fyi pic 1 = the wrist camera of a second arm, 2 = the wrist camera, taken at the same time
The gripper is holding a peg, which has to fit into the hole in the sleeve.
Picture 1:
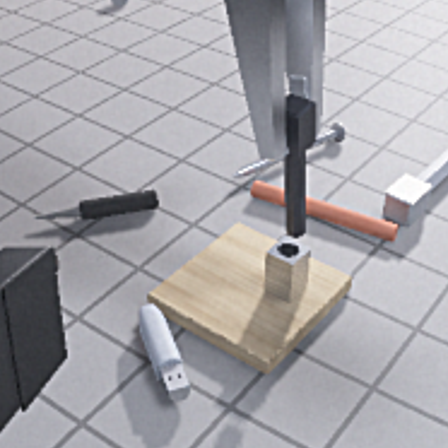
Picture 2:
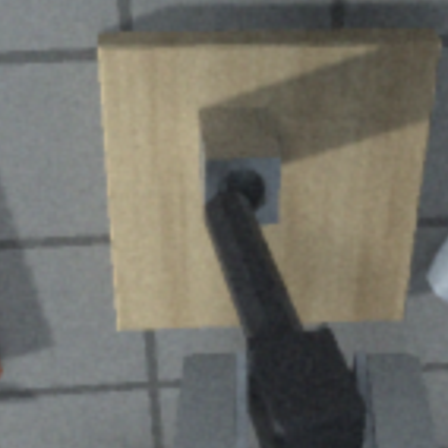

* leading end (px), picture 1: [296, 231]
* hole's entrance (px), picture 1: [288, 250]
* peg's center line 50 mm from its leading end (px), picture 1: [293, 128]
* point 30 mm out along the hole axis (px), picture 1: [293, 188]
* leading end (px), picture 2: [226, 211]
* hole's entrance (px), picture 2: [242, 192]
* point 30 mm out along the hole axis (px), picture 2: [261, 286]
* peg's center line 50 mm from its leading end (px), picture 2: [300, 400]
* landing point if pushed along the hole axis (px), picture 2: [222, 189]
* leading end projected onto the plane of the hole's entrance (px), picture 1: [294, 246]
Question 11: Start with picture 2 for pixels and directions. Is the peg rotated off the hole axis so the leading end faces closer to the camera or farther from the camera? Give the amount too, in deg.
closer, 2°
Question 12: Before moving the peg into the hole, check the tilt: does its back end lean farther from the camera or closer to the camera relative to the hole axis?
farther
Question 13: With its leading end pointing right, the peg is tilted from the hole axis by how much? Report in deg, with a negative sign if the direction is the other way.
-6
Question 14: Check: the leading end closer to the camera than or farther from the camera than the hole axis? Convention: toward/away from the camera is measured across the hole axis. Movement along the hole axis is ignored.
closer
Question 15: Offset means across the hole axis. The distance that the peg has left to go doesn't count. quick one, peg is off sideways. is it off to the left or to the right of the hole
to the left
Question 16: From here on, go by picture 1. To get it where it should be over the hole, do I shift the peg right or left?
left
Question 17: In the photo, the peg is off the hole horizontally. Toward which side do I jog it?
The left side
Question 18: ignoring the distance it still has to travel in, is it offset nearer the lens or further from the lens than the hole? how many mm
further from the lens, 3 mm
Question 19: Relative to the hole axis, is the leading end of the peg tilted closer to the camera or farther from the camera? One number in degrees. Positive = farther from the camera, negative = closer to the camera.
5
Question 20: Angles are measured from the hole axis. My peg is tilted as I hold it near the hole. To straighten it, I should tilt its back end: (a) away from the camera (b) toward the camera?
a
